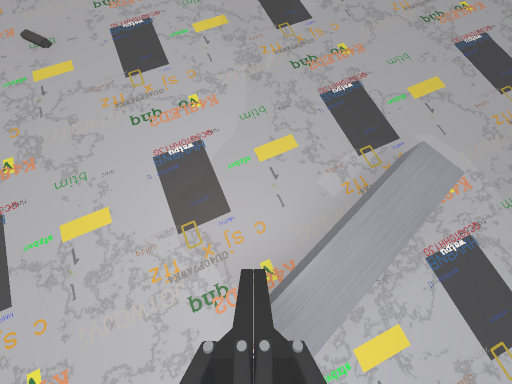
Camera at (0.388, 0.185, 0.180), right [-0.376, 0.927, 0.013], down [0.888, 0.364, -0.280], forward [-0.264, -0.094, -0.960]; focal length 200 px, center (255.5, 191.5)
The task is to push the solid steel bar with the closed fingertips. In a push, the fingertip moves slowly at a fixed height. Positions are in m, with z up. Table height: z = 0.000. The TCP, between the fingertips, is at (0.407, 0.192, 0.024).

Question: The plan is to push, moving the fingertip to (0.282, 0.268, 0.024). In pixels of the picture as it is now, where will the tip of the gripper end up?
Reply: (391, 168)

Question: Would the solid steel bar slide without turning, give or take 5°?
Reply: Yes.

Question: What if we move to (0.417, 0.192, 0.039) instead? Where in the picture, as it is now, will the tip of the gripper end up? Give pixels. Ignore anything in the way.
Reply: (247, 299)

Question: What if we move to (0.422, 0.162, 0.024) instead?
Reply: (205, 284)

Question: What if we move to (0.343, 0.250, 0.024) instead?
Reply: (353, 227)

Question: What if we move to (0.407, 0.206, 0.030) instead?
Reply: (271, 290)

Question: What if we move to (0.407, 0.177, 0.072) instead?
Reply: (224, 282)
